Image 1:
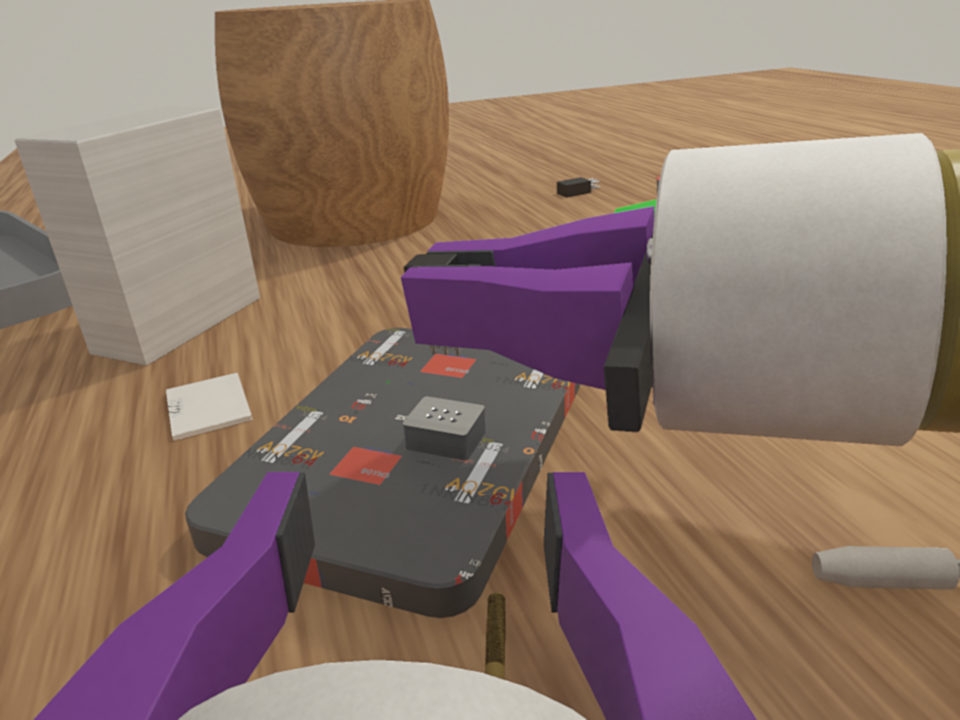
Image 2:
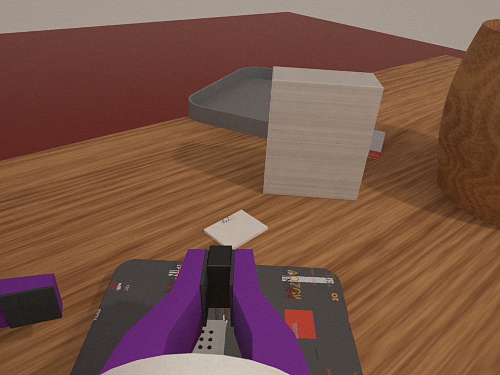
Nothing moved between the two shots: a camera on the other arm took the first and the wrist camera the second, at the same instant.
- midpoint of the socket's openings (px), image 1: x=444, y=414
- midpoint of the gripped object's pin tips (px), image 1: x=448, y=350
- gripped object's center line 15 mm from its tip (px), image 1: x=438, y=300
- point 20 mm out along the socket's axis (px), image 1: x=438, y=349
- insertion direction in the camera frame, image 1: [0.05, 0.88, 0.47]
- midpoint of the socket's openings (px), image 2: x=205, y=339
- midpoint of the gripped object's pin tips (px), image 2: x=222, y=311
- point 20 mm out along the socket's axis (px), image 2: x=205, y=304
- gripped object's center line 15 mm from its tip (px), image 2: x=220, y=280
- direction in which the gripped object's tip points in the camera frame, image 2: [0.00, 0.89, 0.46]
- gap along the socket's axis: 16 mm
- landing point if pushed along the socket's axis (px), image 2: x=221, y=339
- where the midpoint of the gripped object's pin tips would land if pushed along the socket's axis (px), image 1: x=452, y=402
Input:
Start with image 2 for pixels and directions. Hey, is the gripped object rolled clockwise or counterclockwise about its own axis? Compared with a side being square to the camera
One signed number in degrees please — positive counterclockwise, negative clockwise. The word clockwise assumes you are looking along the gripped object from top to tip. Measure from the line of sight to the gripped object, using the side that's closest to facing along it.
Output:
-6
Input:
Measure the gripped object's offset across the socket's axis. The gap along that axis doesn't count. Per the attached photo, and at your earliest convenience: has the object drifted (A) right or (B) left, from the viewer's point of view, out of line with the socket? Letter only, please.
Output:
A
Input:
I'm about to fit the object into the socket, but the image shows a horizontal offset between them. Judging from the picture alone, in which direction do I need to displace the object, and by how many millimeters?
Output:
Left, 6 mm.
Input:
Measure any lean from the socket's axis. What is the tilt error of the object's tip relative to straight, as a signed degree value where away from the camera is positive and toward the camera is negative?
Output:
-6°
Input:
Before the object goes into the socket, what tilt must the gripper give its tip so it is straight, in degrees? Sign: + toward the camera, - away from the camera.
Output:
-6°
